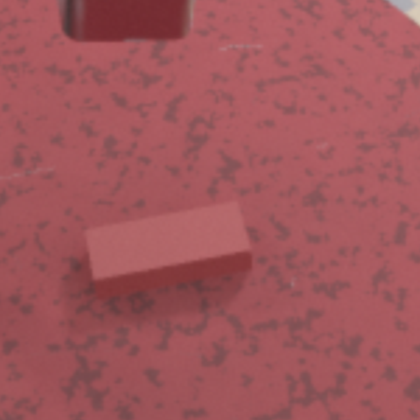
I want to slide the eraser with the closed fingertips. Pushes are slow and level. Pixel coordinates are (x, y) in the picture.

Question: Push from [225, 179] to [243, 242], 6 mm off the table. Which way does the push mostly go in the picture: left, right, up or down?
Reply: down

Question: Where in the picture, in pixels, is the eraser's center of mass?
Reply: [168, 249]

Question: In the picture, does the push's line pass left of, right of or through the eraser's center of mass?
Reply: Right of it

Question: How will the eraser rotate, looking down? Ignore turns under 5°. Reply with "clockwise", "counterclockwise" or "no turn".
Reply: clockwise
